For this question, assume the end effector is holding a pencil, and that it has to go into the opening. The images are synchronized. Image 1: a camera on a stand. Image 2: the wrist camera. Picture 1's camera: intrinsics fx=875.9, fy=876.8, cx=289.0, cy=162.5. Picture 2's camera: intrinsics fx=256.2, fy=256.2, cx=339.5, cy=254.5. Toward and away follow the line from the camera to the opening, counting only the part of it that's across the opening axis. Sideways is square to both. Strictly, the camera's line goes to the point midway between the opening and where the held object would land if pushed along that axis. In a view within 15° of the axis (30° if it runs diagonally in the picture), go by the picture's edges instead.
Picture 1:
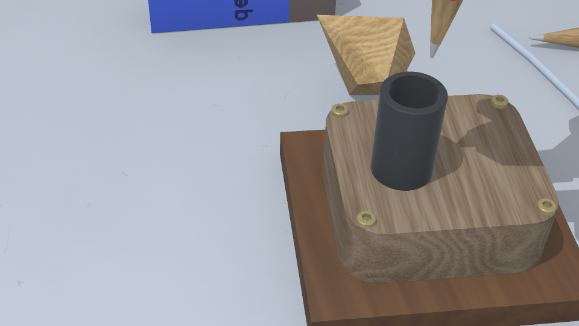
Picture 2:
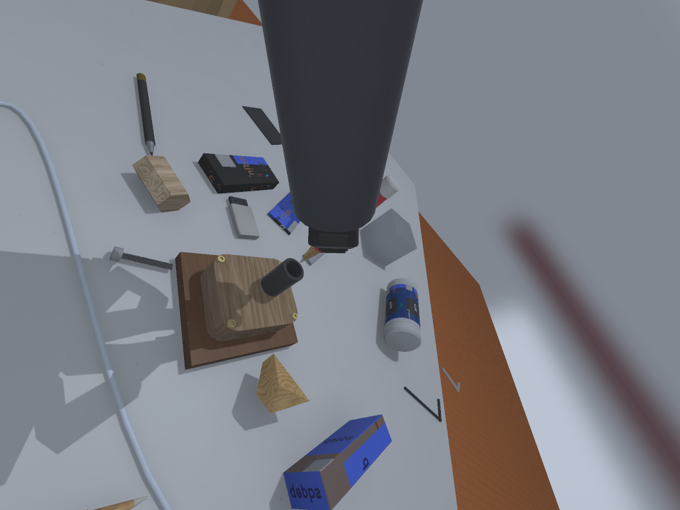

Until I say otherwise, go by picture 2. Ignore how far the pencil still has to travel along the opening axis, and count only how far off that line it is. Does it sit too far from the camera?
No.
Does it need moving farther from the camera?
Yes.
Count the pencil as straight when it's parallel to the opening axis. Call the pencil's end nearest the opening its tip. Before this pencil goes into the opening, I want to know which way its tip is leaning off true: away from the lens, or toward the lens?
Away from the lens
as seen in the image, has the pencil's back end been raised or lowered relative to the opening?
it's been raised.
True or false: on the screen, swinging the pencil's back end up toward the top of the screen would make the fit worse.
True
